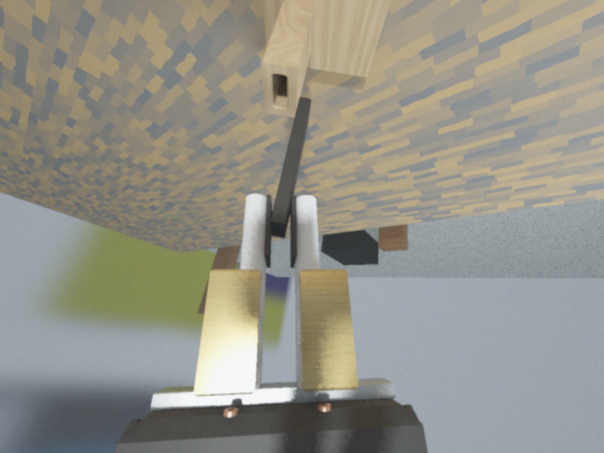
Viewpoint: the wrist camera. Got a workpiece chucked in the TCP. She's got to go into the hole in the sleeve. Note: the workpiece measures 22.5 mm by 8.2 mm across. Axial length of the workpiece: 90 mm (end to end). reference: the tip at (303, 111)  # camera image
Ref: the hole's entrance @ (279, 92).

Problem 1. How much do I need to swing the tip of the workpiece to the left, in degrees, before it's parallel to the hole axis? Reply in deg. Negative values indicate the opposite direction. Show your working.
Tip at (303, 111)
50 mm back along its center line: (291, 170)
If it were straight, that would be at (291, 170)
The difference has a component of 0.0 px to the right
At about 1.65 px/mm, that's 0.0 / 1.65 = 0.0 mm
Its back end leans asin(0.0 / 50) = 0° that way
So: 0

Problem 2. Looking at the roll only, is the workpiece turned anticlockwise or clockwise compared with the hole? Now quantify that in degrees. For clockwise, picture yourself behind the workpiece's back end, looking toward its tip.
Clockwise, 2 degrees

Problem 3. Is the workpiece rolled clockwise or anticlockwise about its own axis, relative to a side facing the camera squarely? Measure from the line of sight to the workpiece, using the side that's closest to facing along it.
Anticlockwise

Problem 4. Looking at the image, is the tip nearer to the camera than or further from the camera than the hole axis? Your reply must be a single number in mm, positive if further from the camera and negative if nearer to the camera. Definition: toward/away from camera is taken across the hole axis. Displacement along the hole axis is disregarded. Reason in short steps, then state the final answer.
Tip at (303, 111), hole at (279, 92)
Gap along the axis ≈ 6.5 mm
Pushed straight in, it lands at (305, 105)
Its miss has a component of 3.3 px further from the camera
Scale that way ≈ 1.25 px/mm
Offset = 3.3 / 1.25 = 2.6 mm
So: 2.6
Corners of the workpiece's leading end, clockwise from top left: (299, 96), (311, 98), (307, 125), (296, 123)
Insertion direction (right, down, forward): [0.16, -0.91, 0.39]
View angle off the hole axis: 39 degrees
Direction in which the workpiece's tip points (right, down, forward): [0.16, -0.91, 0.39]
